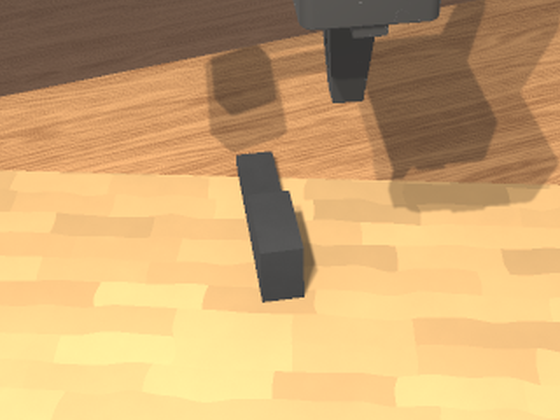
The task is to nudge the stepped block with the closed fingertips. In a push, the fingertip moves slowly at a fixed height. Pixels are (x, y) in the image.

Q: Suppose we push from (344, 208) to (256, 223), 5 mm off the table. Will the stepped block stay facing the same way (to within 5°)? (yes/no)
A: no

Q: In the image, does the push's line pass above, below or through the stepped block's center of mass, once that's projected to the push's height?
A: Above it

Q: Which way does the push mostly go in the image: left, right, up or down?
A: left
